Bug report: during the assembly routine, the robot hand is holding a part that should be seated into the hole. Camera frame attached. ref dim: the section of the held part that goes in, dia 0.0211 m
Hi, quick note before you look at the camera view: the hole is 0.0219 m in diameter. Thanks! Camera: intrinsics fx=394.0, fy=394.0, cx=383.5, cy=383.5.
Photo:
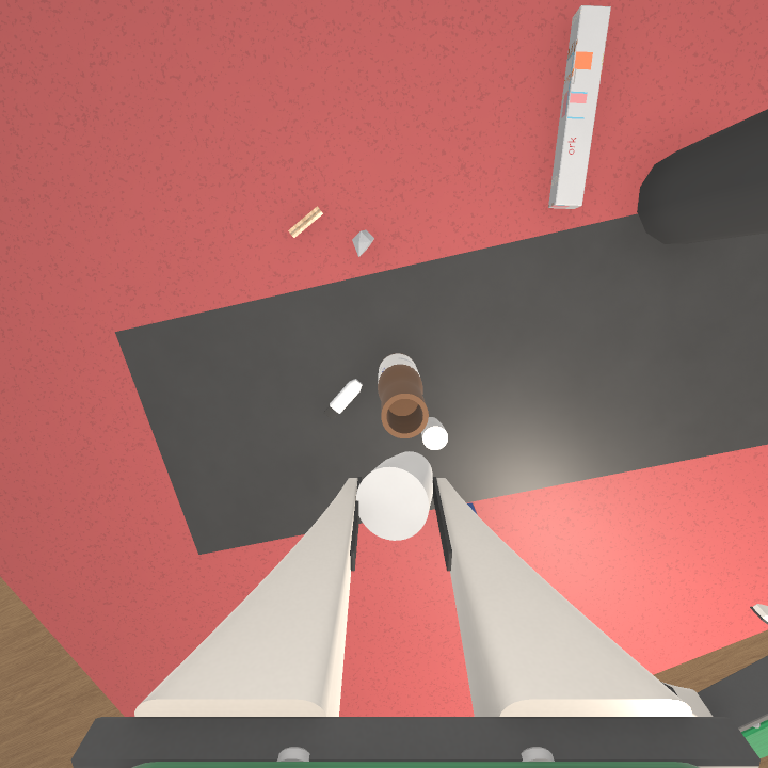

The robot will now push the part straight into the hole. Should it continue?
No. Swing the part's tail end 12° right and 12° farther from the camera, pivoting on its tip. Move the part 1.5 mm right and 6.0 mm farther from the camera. Then slide it straight in.
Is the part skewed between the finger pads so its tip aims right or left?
Right
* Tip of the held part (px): [410, 473]
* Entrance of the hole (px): [404, 416]
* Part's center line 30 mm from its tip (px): [394, 500]
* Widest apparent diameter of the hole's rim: 37 px
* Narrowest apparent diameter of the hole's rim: 35 px
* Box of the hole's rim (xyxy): [386, 398, 423, 433]
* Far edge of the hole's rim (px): [407, 433]
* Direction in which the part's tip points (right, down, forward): [0.23, -0.06, 0.97]
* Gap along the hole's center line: 86.3 mm
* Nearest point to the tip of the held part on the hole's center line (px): [416, 486]
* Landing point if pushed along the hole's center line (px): [401, 407]
